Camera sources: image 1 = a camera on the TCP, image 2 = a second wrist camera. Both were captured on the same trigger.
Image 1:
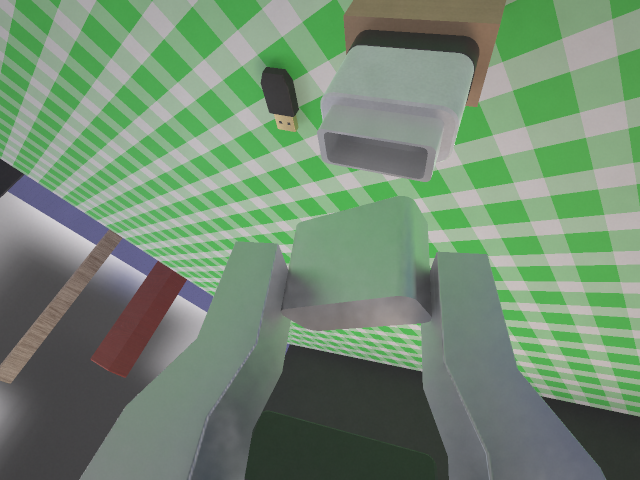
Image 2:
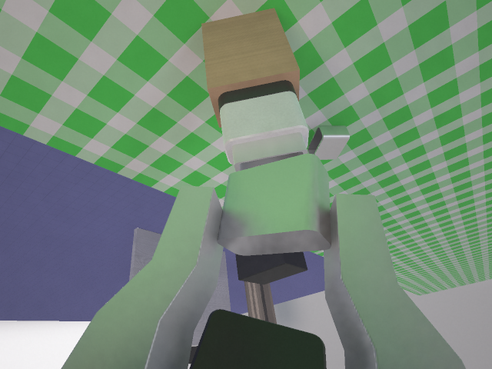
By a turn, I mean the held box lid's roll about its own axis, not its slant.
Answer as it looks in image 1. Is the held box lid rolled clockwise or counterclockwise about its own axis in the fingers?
Counterclockwise

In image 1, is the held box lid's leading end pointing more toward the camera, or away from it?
Away

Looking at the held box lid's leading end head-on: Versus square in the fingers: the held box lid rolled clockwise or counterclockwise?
Clockwise

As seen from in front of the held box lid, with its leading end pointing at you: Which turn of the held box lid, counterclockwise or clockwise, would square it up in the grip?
Counterclockwise

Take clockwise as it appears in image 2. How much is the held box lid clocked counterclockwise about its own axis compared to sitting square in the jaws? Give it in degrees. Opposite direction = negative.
26
